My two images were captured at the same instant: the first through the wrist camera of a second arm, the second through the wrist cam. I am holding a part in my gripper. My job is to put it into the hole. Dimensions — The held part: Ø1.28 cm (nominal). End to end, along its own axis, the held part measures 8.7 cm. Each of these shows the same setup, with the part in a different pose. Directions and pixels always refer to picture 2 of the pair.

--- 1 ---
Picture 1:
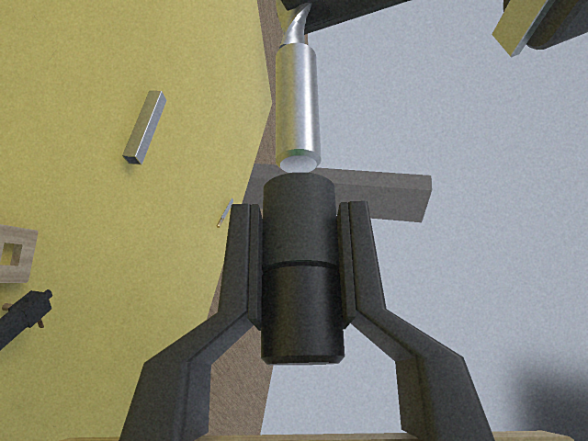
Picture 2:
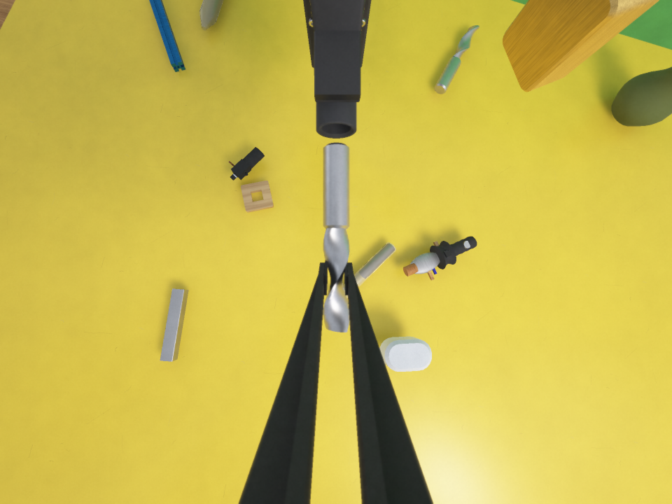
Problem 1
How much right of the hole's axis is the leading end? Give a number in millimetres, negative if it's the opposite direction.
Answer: 0

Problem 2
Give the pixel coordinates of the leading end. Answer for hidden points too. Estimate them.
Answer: [336, 146]

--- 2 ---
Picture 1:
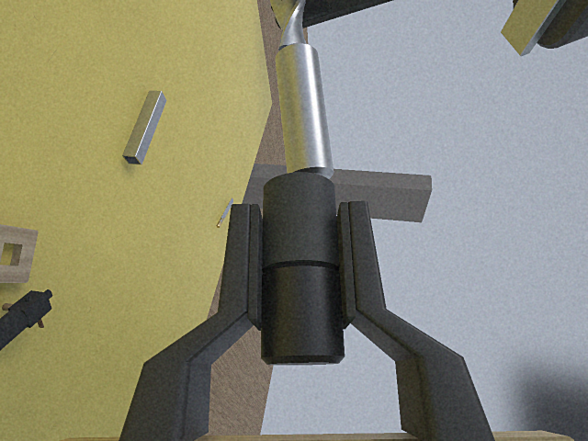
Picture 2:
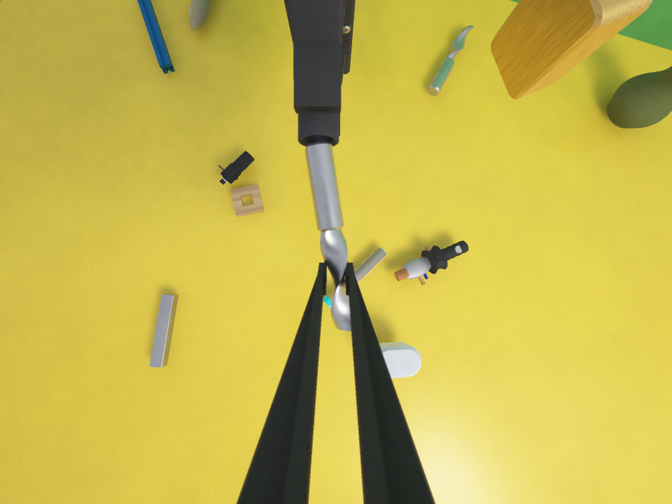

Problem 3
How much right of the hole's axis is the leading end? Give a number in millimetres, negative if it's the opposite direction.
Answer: 0

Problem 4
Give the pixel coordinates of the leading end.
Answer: [317, 145]

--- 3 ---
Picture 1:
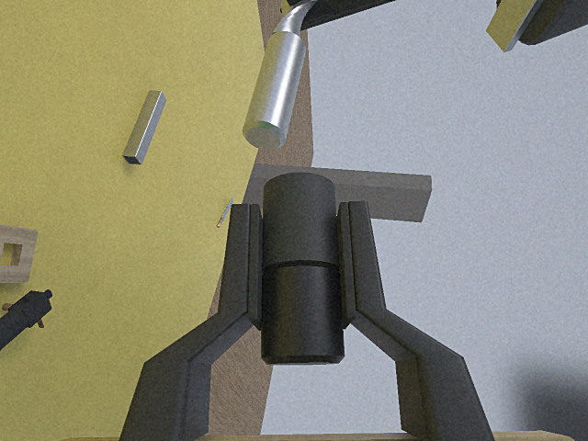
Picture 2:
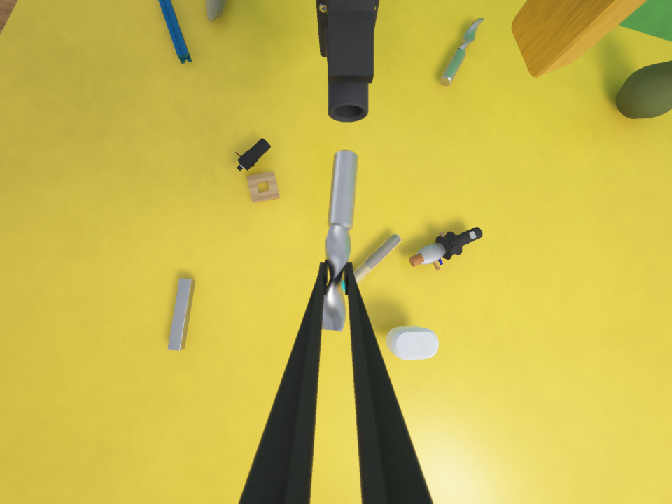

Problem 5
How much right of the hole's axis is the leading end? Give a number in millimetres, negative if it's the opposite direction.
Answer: -1

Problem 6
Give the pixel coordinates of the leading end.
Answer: [346, 154]

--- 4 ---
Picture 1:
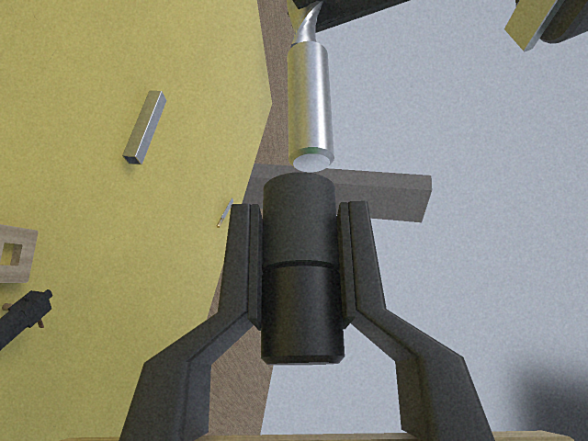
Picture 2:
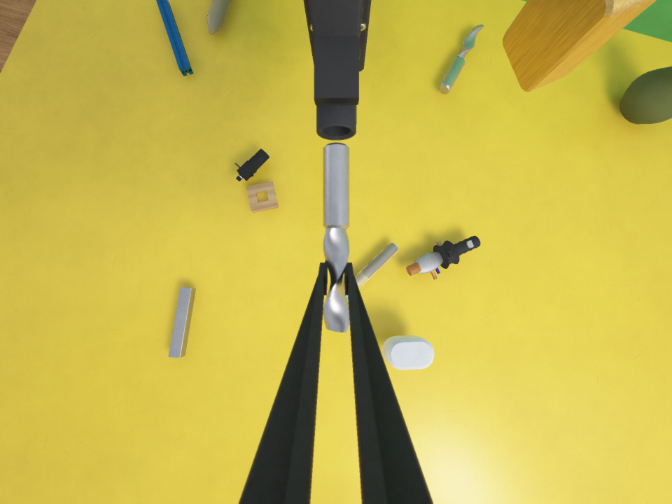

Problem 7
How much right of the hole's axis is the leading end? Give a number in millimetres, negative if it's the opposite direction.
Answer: 0

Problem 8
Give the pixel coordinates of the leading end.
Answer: [336, 146]
